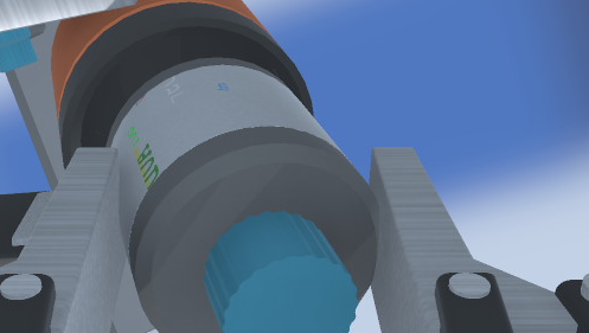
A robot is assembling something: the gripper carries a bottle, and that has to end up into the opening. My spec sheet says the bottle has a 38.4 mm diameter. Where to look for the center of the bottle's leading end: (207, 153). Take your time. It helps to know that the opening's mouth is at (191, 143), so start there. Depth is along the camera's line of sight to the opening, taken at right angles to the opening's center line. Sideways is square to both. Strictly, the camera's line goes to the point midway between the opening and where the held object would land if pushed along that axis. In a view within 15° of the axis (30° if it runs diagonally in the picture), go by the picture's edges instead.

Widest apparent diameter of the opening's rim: 217 px
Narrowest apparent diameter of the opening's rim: 194 px
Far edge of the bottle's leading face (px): (238, 223)
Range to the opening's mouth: 16.2 cm
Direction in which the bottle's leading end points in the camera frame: [-0.26, -0.49, 0.84]
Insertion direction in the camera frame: [-0.23, -0.49, 0.84]
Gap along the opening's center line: 2.7 mm
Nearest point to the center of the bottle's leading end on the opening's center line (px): (194, 149)
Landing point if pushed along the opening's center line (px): (204, 147)
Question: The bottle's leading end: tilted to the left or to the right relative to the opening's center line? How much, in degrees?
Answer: Left, 1 degree
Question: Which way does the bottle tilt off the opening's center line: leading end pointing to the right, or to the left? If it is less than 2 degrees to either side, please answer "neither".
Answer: neither
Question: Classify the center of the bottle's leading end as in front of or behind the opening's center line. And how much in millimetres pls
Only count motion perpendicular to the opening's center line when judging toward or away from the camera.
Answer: Behind, 1.9 mm
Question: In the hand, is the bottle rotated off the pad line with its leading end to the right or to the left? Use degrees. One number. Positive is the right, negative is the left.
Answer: -15
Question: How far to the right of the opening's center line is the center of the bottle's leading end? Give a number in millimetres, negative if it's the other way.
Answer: 1.8
